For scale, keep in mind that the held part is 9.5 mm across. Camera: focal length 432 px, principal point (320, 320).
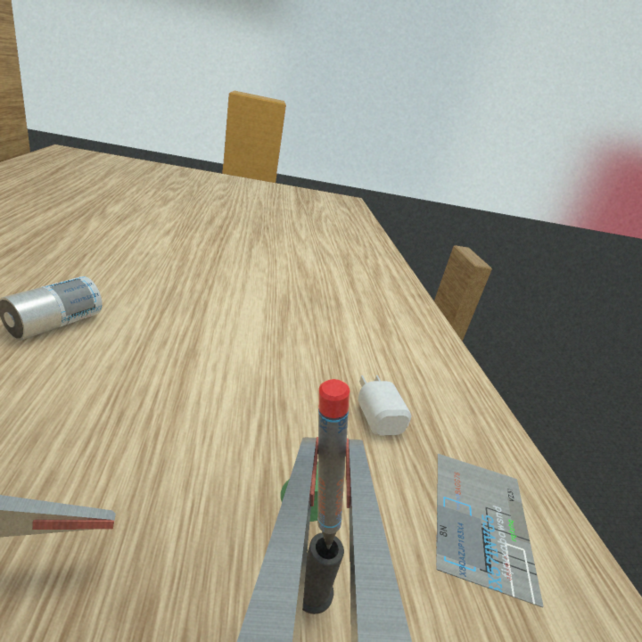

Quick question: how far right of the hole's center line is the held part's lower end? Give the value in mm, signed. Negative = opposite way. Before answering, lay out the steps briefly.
Leading end at (328, 548), hole at (327, 547)
Gap along the axis ≈ 2.2 mm
Pushed straight in, it lands at (327, 551)
Its miss has a component of 1.5 px right
Scale that way ≈ 2.38 px/mm
Offset = 1.5 / 2.38 = 0.6 mm
Answer: 0.6

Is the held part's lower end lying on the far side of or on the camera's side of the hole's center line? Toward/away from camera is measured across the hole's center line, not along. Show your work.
Leading end at (328, 548), hole at (327, 547)
Gap along the axis ≈ 2.2 mm
Pushed straight in, it lands at (327, 551)
Its miss has a component of 3.0 px towards the camera
Scale that way ≈ 2.13 px/mm
Offset = 3.0 / 2.13 = 1.4 mm
Answer: camera's side

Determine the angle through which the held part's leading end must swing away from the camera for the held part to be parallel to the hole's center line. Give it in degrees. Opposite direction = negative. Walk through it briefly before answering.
Leading end at (328, 548)
50 mm back along its center line: (331, 474)
If it were straight, that would be at (355, 465)
The difference has a component of 14.9 px towards the camera
At about 2.06 px/mm, that's 14.9 / 2.06 = 7.2 mm
Its tail end leans asin(7.2 / 50) = 8° that way, so its leading end points away from the camera
Answer: -8

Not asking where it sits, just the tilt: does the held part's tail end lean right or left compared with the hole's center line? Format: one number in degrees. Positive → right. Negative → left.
-8

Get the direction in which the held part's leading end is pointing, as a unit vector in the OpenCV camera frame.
[-0.01, 0.83, 0.56]

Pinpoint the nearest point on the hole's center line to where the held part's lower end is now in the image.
(328, 544)
